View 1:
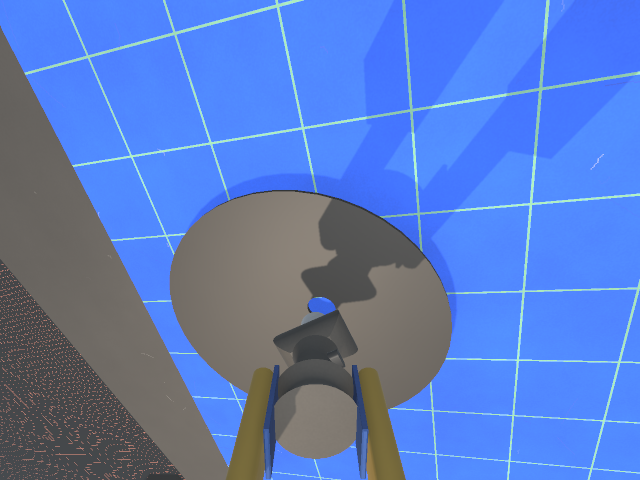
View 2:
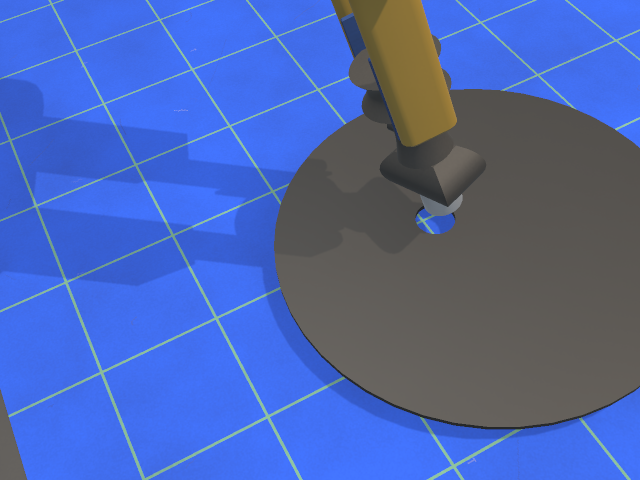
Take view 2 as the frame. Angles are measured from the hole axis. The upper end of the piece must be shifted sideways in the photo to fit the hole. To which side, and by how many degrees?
Right, 17°
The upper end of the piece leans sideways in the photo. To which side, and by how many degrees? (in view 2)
Left, 17°
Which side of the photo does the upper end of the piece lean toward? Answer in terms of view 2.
The left.
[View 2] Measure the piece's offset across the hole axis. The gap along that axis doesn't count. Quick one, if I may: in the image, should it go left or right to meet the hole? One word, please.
left
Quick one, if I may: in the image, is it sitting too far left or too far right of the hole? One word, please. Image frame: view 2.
right
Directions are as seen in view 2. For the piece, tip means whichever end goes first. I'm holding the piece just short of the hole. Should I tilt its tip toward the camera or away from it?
Away from the camera.
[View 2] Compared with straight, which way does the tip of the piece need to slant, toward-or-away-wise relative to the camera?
Away from the camera
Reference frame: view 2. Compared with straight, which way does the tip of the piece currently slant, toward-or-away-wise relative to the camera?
Toward the camera
